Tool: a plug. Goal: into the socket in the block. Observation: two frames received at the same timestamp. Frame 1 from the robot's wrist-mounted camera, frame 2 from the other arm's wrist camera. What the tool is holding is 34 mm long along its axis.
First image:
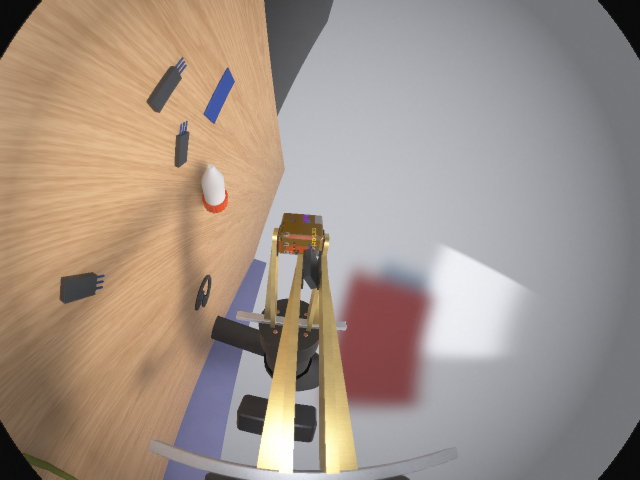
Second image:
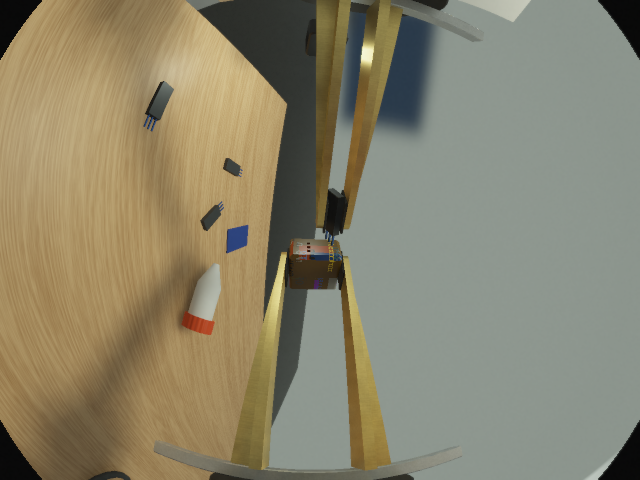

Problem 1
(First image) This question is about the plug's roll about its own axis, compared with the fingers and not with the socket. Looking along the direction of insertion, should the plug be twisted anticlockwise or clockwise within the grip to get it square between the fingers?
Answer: clockwise

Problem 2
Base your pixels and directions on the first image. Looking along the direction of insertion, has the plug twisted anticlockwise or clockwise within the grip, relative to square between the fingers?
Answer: anticlockwise

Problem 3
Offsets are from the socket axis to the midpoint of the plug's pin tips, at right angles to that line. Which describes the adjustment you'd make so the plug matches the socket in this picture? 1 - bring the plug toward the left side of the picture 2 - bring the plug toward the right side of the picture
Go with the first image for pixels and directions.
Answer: 1

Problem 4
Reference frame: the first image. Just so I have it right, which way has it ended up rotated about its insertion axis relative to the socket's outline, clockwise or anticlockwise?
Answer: Anticlockwise

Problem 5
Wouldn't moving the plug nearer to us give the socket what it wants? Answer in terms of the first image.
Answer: No
